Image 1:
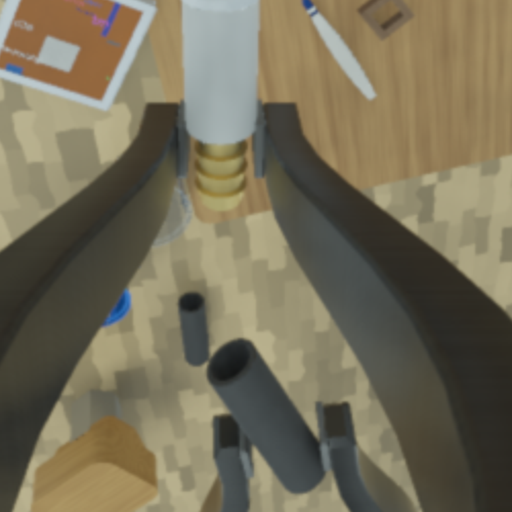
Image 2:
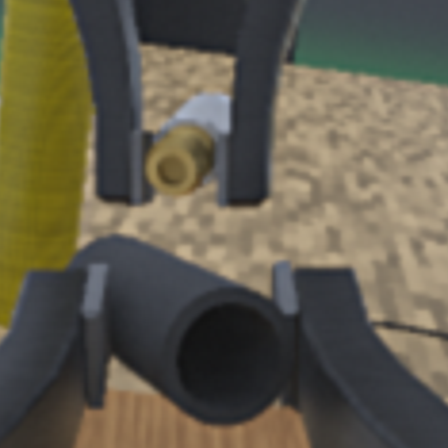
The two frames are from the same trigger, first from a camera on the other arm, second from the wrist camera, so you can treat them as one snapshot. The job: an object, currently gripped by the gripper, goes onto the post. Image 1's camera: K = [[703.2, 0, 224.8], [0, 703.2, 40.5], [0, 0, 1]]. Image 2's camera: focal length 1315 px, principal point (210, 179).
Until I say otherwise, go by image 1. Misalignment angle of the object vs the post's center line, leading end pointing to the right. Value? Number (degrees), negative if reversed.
-28
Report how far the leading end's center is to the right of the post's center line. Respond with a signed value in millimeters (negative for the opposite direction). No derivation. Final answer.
+2.3
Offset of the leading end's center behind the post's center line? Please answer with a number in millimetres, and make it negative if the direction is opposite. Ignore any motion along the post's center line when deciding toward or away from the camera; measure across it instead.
+5.4
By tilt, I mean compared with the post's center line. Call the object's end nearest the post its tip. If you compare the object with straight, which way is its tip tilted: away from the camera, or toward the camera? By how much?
Away from the camera, 6 degrees
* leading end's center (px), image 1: (230, 361)
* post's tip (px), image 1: (221, 197)
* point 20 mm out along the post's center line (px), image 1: (221, 264)
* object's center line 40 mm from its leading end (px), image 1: (295, 456)
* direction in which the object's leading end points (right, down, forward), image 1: [-0.48, -0.82, -0.31]
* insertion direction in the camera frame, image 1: [0.00, -0.89, -0.45]
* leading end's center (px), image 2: (114, 288)
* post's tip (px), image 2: (171, 170)
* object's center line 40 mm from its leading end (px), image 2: (212, 347)
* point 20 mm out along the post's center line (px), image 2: (151, 192)
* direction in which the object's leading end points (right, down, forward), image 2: [-0.34, -0.09, 0.93]
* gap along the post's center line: 60.3 mm
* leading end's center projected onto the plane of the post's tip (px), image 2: (184, 199)
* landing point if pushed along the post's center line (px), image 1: (231, 182)
